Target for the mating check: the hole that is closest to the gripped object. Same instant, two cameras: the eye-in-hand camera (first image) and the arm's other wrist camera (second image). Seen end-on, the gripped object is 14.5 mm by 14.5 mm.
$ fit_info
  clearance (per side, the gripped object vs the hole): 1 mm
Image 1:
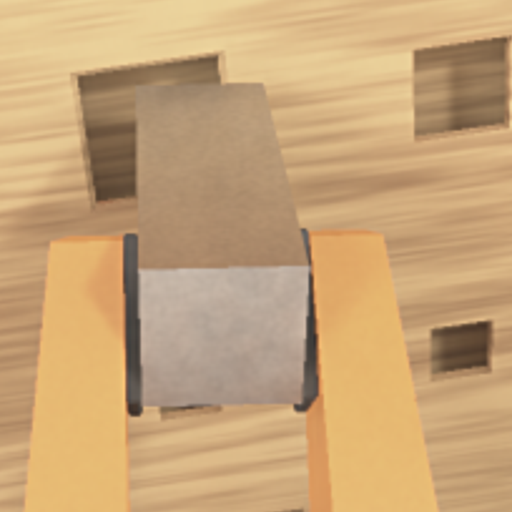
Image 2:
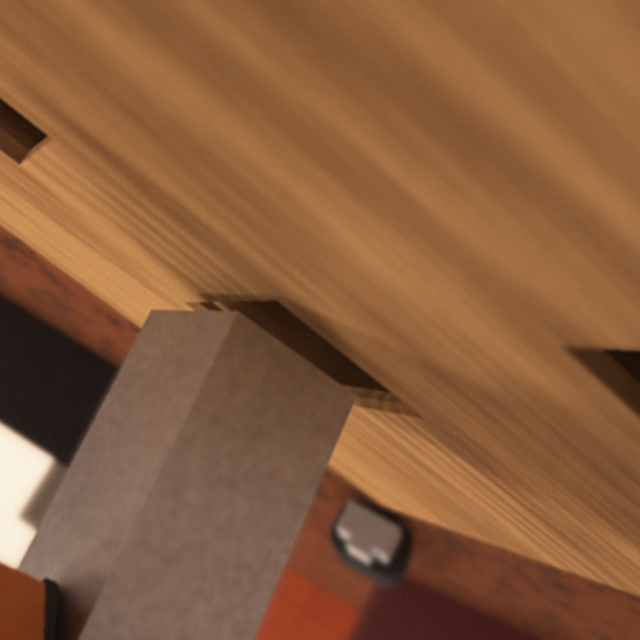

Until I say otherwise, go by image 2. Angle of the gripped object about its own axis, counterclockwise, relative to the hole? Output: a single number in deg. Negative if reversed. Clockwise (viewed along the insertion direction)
-5.6
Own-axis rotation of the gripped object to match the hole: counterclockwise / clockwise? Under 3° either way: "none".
Counterclockwise
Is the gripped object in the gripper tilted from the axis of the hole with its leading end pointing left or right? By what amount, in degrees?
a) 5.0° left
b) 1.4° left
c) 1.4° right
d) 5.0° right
a
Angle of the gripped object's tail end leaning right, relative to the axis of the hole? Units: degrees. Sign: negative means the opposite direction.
5.0
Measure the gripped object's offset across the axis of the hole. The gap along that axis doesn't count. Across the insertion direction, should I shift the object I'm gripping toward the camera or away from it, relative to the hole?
I should shift it away from the camera.
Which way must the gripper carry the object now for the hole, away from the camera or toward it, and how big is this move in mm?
Away from the camera, 2.9 mm.
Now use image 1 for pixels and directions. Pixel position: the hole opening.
[156, 134]
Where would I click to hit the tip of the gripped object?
[199, 142]
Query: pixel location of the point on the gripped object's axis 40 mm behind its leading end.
[222, 332]
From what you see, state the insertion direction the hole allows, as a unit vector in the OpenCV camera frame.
[-0.06, -0.47, 0.88]
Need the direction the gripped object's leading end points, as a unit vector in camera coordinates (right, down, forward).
[0.00, -0.52, 0.86]
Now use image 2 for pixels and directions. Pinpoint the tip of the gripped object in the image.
[249, 350]
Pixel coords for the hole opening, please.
[294, 356]
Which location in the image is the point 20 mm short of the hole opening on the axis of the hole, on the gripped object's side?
[186, 546]
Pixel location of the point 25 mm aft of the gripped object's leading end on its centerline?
[123, 616]
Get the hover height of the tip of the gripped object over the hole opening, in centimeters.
0.25 cm
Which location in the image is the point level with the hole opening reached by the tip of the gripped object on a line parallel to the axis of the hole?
[262, 327]
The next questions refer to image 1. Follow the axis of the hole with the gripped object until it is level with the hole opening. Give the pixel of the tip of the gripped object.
[196, 134]
